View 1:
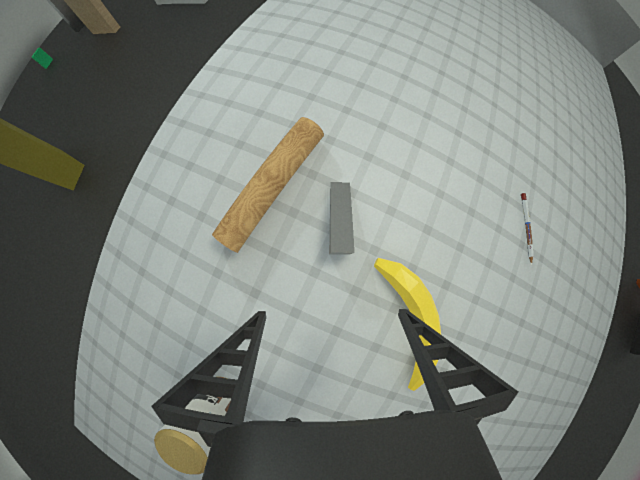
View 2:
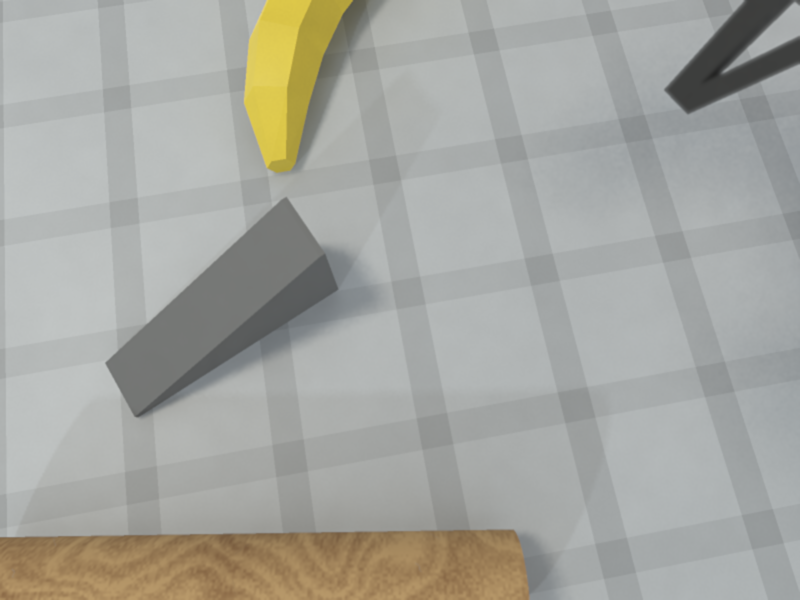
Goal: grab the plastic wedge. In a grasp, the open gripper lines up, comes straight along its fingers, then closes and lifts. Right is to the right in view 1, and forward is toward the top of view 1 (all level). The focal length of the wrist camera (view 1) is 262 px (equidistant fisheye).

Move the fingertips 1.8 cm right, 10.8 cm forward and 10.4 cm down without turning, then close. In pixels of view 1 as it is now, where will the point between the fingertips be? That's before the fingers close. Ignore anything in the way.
(343, 188)

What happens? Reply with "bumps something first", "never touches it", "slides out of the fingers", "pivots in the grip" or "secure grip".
never touches it
